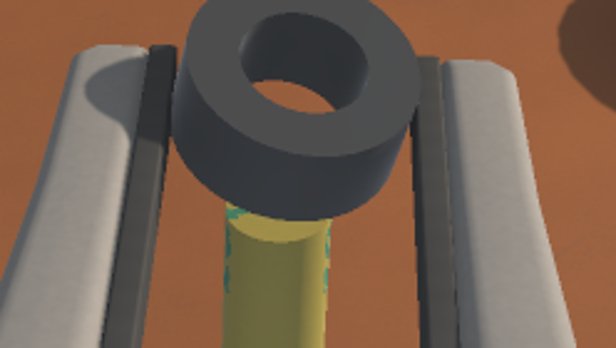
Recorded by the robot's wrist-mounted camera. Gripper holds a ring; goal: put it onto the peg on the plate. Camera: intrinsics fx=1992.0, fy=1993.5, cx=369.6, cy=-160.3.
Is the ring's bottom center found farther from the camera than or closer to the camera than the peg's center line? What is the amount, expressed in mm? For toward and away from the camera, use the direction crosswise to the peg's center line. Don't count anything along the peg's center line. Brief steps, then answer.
Bottom at [283, 129], peg at [278, 208]
Gap along the axis ≈ 11.1 mm
Pushed straight on, it lands at [278, 240]
Its miss has a component of 31.7 px closer to the camera
Scale that way ≈ 7.45 px/mm
Offset = 31.7 / 7.45 = 4.3 mm
Final answer: closer, 4.3 mm
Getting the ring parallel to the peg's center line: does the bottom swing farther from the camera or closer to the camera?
closer
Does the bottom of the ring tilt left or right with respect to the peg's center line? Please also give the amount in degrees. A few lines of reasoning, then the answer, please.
Bottom at [283, 129]
10 mm back along its center line: [309, 46]
If it were straight, that would be at [287, 24]
The difference has a component of 22.5 px right
At about 12.86 px/mm, that's 22.5 / 12.86 = 1.7 mm
Its tail end leans asin(1.7 / 10) = 10° that way, so its bottom points left
Final answer: left, 10 deg
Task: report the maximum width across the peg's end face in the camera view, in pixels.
106 px
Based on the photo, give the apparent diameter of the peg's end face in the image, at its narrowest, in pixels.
65 px
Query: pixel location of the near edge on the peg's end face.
[277, 242]
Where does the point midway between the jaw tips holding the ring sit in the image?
[294, 73]
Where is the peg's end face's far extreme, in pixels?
[280, 176]
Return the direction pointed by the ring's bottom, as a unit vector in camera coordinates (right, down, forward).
[-0.23, 0.73, 0.64]
